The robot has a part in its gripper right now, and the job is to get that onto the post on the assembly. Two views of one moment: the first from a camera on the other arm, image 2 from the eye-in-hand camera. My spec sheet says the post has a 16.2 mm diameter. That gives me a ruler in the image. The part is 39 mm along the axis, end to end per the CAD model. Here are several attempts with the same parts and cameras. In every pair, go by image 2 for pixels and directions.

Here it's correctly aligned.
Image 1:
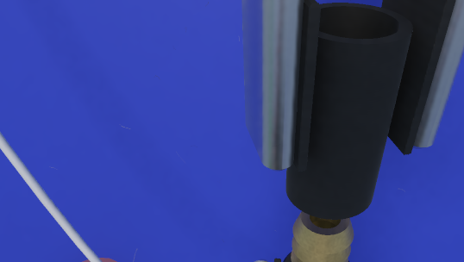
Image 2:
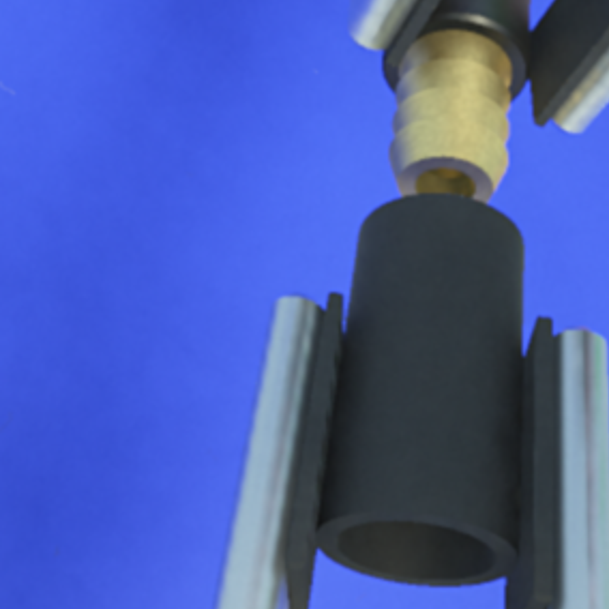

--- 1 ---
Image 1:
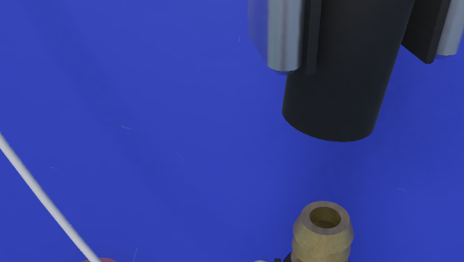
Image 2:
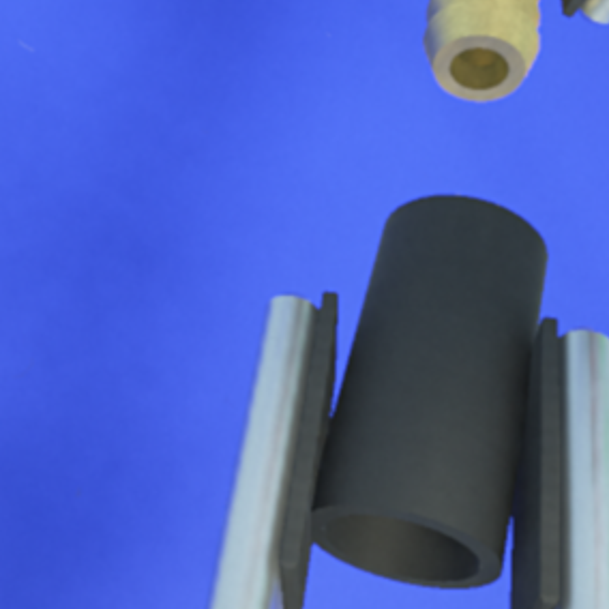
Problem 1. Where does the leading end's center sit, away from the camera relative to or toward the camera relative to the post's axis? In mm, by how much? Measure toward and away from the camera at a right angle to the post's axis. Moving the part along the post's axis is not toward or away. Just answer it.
away, 5.7 mm

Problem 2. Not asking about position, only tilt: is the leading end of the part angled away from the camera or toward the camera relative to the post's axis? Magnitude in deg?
0 deg
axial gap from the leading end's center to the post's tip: 25.7 mm

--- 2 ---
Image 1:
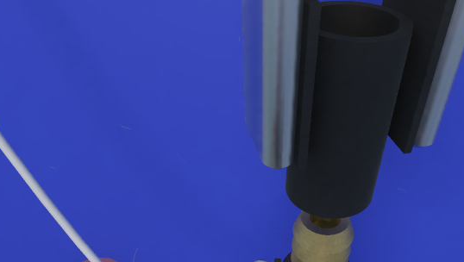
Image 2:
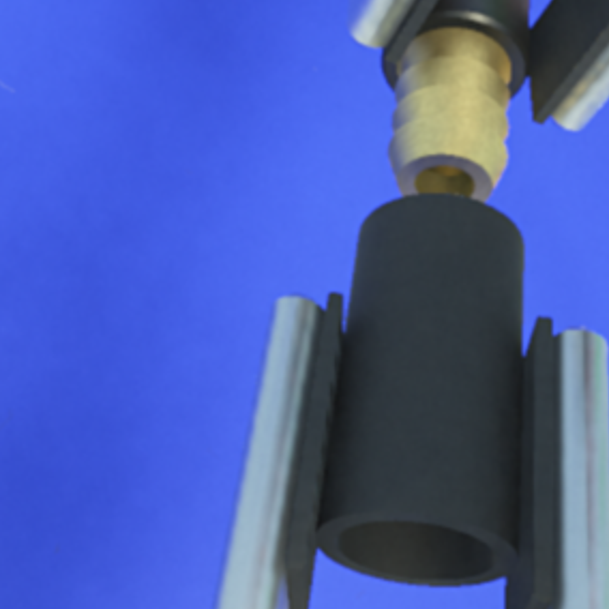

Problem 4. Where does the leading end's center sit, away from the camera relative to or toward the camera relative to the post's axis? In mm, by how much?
0.0 mm

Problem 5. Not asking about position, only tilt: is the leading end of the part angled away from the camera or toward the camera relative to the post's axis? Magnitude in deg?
0 deg
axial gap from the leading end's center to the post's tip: 9.4 mm

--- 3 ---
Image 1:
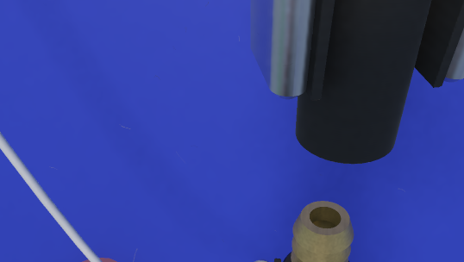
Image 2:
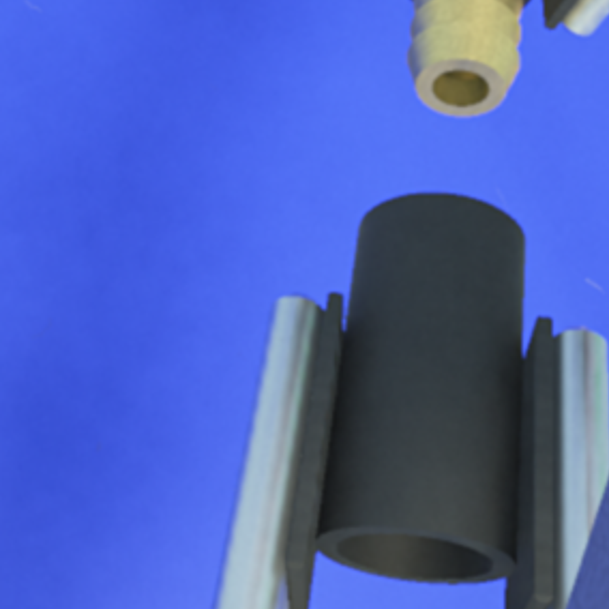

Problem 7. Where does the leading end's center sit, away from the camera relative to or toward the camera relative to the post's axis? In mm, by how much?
toward, 1.8 mm

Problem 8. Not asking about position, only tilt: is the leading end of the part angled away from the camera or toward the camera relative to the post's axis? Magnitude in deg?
0 deg
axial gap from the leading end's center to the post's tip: 25.6 mm

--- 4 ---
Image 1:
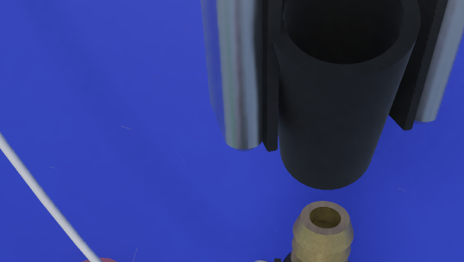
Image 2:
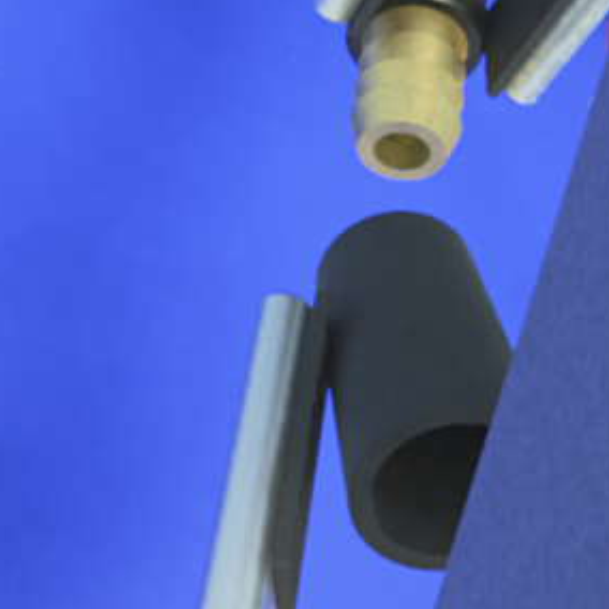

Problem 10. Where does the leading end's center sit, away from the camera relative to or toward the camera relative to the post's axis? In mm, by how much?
away, 2.3 mm

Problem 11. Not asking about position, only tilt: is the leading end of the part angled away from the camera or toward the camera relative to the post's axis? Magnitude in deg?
away, 26 deg
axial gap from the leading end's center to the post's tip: 20.1 mm

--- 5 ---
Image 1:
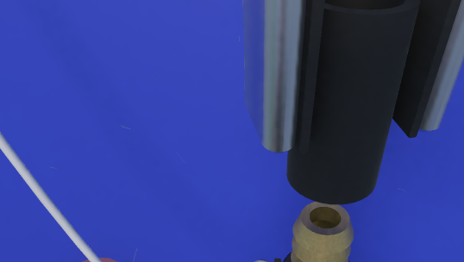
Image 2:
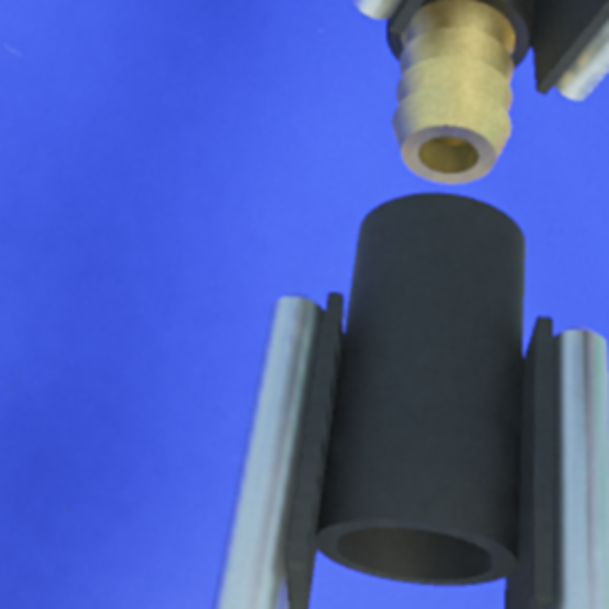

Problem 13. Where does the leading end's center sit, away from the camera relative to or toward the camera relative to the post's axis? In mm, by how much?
toward, 0.1 mm

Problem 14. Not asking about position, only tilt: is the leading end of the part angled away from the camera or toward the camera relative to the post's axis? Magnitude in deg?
0 deg
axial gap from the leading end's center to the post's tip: 13.6 mm
